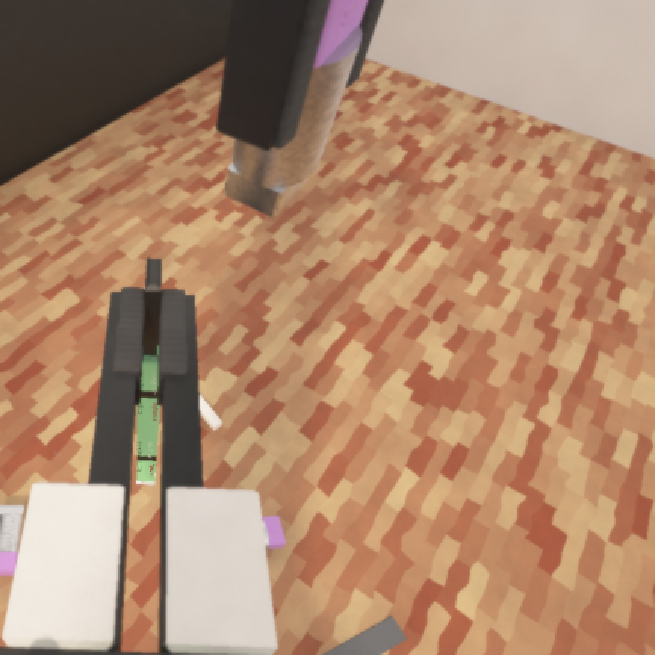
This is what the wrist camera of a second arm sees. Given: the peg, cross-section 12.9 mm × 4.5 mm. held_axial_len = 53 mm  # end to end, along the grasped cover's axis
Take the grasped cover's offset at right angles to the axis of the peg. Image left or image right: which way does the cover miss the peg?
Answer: Image right

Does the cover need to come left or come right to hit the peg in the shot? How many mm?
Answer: Left, 27.7 mm

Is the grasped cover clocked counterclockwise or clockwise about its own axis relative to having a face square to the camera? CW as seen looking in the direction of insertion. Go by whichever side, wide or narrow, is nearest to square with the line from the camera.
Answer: Clockwise

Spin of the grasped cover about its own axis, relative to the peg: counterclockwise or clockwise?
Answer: Clockwise

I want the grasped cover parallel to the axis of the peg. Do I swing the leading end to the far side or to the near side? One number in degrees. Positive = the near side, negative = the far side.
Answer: +6

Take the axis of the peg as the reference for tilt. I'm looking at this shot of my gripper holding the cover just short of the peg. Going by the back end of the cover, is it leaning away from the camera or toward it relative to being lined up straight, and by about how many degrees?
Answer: Toward the camera, 6°

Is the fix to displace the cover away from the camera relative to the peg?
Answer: No

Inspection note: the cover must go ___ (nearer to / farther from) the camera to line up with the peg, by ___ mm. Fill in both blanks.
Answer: Nearer to, 19.2 mm

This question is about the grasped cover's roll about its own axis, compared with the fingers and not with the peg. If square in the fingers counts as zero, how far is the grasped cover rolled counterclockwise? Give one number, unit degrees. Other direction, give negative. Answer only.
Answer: +2
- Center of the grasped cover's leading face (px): (269, 181)
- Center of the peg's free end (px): (153, 271)
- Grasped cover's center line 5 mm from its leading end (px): (273, 166)
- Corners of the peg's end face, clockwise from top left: (150, 258), (158, 258), (157, 285), (149, 285)
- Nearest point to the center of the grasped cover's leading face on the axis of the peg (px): (156, 213)
